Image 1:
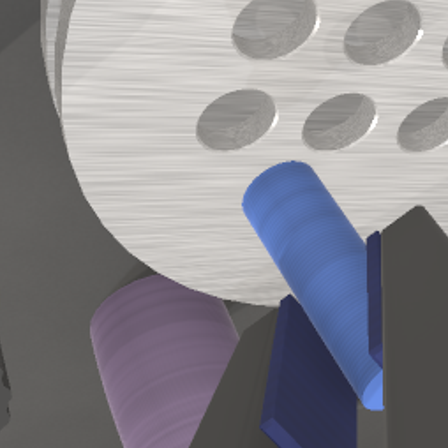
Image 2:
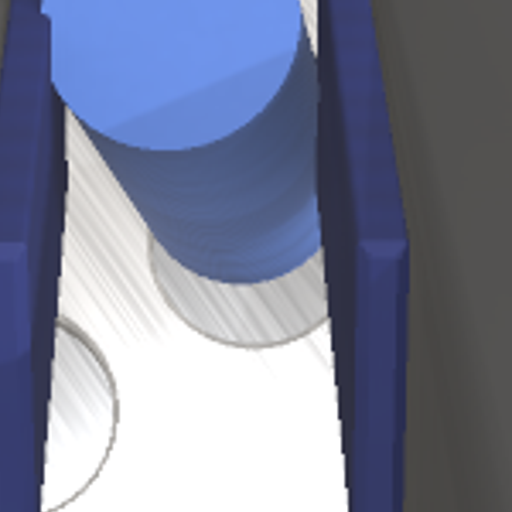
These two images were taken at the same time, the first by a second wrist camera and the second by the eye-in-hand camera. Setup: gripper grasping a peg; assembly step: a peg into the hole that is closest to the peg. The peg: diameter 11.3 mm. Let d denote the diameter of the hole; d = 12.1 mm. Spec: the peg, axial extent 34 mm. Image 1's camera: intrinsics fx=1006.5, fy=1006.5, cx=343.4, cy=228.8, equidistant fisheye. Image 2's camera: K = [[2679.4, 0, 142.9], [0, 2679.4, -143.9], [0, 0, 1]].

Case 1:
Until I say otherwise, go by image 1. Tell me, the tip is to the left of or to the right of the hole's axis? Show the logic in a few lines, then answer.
Tip at (279, 192), hole at (237, 122)
Gap along the axis ≈ 14.5 mm
Pushed straight in, it lands at (246, 121)
Its miss has a component of 8.1 px right
Scale that way ≈ 6.84 px/mm
Offset = 8.1 / 6.84 = 1.2 mm
Answer: Right
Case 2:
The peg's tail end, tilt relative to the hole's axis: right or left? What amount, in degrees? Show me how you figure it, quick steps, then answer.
Tip at (279, 192)
20 mm back along its center line: (348, 296)
If it were straight, that would be at (332, 305)
The difference has a component of 17.8 px right
At about 7.93 px/mm, that's 17.8 / 7.93 = 2.2 mm
Its tail end leans asin(2.2 / 20) = 6° that way, so its tip points left
Answer: Right, 6°
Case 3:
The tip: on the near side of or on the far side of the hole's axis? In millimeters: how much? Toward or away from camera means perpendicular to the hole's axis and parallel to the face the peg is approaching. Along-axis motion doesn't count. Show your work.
Tip at (279, 192), hole at (237, 122)
Gap along the axis ≈ 14.5 mm
Pushed straight in, it lands at (246, 121)
Its miss has a component of 3.0 px to the far side
Scale that way ≈ 4.6 px/mm
Offset = 3.0 / 4.6 = 0.7 mm
Answer: Far side, 0.7 mm
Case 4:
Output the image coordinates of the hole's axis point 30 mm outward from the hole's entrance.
(310, 279)
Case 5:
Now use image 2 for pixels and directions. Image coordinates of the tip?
(242, 182)
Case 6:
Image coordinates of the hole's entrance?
(253, 241)
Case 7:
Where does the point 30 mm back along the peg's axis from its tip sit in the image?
(179, 44)
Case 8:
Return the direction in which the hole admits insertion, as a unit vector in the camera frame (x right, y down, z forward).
[0.02, 0.29, 0.96]
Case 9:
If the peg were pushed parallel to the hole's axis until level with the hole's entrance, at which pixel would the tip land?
(238, 224)
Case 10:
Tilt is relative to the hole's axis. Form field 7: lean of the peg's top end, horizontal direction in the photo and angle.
Left, 6°
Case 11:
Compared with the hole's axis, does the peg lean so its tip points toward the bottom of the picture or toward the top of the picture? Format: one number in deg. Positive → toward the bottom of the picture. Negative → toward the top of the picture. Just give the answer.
2
